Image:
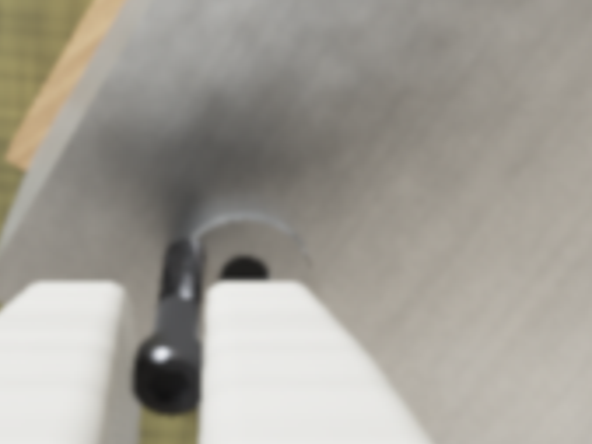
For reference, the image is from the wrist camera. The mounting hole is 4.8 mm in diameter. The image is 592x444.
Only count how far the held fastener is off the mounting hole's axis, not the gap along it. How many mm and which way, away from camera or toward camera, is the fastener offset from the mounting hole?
1.9 mm toward the camera.
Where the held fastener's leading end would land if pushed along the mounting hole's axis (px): (185, 255)
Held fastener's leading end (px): (185, 256)

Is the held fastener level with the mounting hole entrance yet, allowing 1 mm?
Yes
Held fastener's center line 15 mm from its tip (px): (175, 342)
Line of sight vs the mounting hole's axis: 29 degrees
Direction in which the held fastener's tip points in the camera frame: [0.00, -0.42, 0.91]

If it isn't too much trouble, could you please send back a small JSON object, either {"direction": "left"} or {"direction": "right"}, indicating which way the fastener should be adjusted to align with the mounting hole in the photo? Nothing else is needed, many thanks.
{"direction": "right"}

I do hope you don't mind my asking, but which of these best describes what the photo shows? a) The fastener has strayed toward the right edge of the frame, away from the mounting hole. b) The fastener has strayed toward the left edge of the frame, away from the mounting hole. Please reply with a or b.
b
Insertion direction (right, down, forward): [0.00, -0.42, 0.91]
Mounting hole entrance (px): (244, 277)
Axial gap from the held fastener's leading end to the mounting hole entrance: 0.2 mm
